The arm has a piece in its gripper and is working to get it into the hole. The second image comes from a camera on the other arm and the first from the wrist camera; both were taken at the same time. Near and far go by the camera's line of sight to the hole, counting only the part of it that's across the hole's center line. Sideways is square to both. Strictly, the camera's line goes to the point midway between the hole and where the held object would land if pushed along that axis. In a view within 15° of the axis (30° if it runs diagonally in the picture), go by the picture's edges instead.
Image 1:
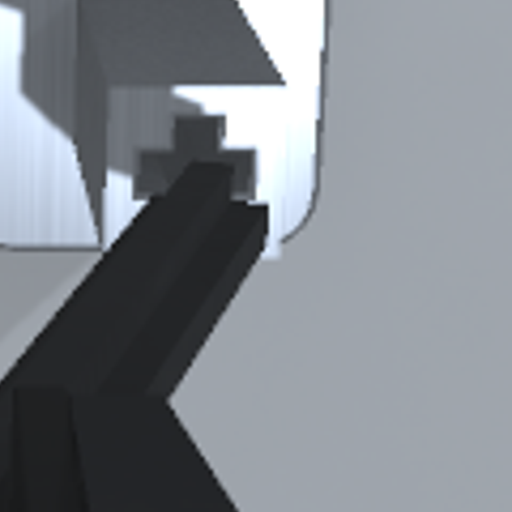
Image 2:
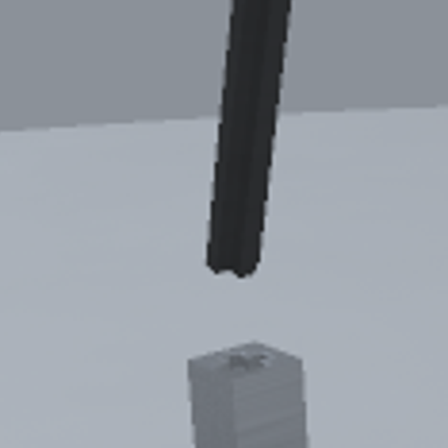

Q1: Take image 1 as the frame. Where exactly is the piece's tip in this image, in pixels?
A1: (210, 217)
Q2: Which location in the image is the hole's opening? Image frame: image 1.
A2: (194, 174)
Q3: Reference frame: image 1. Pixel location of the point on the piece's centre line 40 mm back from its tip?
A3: (50, 440)
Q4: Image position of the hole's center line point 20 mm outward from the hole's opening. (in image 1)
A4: (232, 267)
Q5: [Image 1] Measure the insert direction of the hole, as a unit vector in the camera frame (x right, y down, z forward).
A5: [0.00, -0.35, 0.94]
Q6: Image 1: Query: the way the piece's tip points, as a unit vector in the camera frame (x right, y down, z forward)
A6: [0.31, -0.32, 0.89]
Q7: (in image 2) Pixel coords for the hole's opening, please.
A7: (244, 359)
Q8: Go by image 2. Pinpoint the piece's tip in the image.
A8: (232, 265)
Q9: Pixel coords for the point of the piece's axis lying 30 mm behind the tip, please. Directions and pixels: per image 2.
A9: (255, 60)
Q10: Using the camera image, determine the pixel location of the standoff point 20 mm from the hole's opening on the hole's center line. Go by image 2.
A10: (234, 220)
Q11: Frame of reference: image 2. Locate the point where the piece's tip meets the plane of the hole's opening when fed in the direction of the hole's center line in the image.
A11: (239, 362)
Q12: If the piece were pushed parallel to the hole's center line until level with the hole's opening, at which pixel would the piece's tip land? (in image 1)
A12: (185, 156)
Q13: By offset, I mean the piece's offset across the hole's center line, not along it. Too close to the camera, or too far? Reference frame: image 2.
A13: Too close.
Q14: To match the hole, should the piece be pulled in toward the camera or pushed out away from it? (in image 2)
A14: Pushed out
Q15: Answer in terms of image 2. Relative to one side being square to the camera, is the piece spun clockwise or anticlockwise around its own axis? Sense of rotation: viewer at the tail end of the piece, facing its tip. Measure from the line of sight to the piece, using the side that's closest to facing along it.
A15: Anticlockwise
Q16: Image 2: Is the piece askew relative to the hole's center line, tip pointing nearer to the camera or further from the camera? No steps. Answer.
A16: Further
